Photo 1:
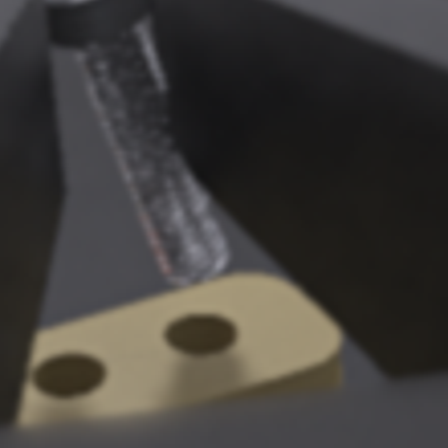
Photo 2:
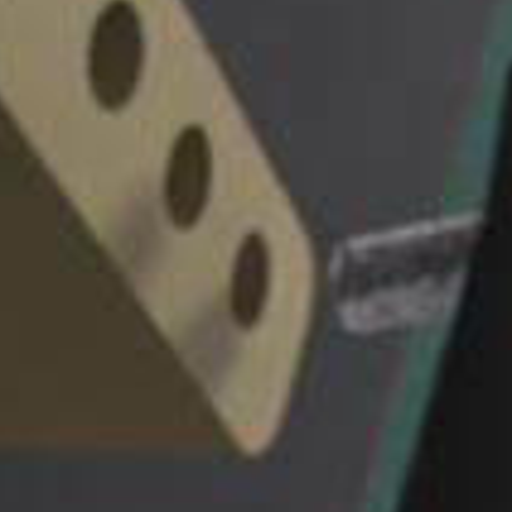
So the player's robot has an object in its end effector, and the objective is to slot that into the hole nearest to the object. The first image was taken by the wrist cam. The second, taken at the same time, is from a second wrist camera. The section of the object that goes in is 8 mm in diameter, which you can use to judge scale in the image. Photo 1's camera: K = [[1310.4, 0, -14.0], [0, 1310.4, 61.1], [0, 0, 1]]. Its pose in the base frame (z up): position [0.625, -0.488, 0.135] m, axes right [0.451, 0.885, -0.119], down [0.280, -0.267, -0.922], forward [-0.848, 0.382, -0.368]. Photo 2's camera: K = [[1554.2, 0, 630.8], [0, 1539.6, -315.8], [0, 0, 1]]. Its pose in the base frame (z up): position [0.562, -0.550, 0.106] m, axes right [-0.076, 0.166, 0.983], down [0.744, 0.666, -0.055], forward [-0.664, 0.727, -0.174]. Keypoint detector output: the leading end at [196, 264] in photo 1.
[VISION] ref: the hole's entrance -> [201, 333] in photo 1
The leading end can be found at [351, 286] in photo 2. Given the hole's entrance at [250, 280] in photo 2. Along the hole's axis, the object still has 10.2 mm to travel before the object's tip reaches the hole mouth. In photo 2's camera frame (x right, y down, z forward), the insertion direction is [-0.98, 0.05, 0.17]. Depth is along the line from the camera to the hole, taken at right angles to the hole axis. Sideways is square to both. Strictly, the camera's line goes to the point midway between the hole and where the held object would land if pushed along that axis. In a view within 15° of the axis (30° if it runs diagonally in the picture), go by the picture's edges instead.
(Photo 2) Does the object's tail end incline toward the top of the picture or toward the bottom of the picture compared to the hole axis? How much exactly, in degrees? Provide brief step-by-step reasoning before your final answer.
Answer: Leading end at [351, 286]
10 mm back along its center line: [446, 267]
If it were straight, that would be at [455, 287]
The difference has a component of 20.1 px toward the top of the picture
At about 11.64 px/mm, that's 20.1 / 11.64 = 1.7 mm
Its tail end leans asin(1.7 / 10) = 10° that way, so its leading end points toward the bottom of the picture
Answer: up, 10 degrees

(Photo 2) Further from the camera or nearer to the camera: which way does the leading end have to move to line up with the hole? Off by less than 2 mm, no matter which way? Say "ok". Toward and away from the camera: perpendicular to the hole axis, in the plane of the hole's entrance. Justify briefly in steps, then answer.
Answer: Photo 2: leading end at [351, 286], hole at [250, 280]
Photo 1: leading end at [196, 264], hole at [201, 333]
Let g be the gap along the axis, d the offset away from photo 2's camera, and s the offset downward in photo 2
s ≈ 0.4 mm
In photo 2 it looks 9.1 mm out along the axis: 0.92 g + 0.4 d = 9.1
In photo 1 it looks 0.0 mm across the axis (right is positive): 0.59 d + 0.81 s = 0.0
Solving: g = 10.1 mm, d = -0.5 mm
Answer: ok

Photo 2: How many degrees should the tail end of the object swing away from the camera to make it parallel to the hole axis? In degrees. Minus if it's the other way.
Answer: 11
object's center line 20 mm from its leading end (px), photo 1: [141, 123]
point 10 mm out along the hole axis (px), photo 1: [196, 263]
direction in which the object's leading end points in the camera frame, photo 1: [0.37, 0.86, 0.37]
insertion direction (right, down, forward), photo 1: [0.12, 0.92, 0.37]
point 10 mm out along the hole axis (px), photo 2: [351, 281]
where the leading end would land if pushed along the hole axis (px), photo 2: [248, 284]
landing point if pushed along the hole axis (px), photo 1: [201, 337]
